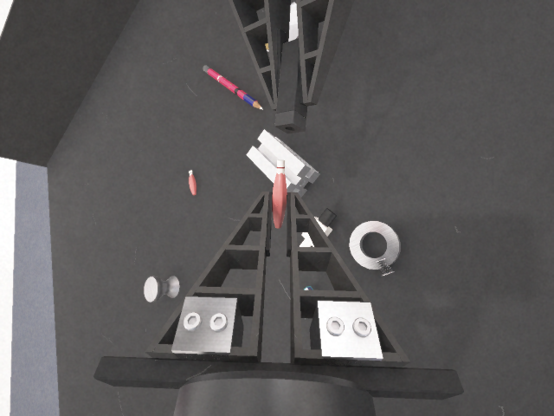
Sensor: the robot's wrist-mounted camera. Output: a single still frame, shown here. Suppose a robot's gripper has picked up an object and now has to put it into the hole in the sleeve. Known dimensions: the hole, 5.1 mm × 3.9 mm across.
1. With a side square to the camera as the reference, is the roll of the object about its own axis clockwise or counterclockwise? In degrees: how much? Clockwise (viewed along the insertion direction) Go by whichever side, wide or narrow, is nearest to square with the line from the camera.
Hard to tell from this view: somewhere between 4 degrees counterclockwise and 52 degrees counterclockwise. A closer look or another angle would help.

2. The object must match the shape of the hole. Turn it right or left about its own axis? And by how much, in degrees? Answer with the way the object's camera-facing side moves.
Can't tell exactly from this view: probably between 36 degrees left and 12 degrees right. I'd look again from closer, or from another side.

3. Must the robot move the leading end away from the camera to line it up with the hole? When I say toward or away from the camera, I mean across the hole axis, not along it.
no

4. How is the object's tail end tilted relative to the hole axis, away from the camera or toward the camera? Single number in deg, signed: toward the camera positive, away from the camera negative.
-17

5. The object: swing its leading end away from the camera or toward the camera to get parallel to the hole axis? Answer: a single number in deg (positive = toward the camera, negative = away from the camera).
-17

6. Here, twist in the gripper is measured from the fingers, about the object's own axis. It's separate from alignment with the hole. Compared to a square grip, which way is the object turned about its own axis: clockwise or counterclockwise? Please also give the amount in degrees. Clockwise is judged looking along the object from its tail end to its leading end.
Can't tell exactly from this view: somewhere between 1 degree counterclockwise and 50 degrees counterclockwise. A closer look or another angle would help.
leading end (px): [281, 160]
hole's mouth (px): [290, 128]
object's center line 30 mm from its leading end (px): [278, 218]
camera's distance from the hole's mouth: 12.8 cm
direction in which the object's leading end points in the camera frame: [0.03, -0.97, -0.26]
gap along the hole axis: 13.6 mm
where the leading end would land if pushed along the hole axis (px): [283, 133]
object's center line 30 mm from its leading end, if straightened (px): [275, 220]
